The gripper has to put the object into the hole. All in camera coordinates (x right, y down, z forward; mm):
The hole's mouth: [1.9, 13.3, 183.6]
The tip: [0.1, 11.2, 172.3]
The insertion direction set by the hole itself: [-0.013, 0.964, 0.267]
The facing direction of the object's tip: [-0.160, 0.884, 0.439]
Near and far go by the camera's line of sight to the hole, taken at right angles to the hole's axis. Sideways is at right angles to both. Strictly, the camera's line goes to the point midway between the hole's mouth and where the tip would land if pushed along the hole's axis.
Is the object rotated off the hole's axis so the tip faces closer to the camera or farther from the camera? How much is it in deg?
11° farther
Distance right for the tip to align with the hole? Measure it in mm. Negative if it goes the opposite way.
2
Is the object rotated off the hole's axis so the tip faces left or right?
left
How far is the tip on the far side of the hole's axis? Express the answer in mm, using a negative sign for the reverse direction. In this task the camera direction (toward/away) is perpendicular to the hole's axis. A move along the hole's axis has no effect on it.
-10
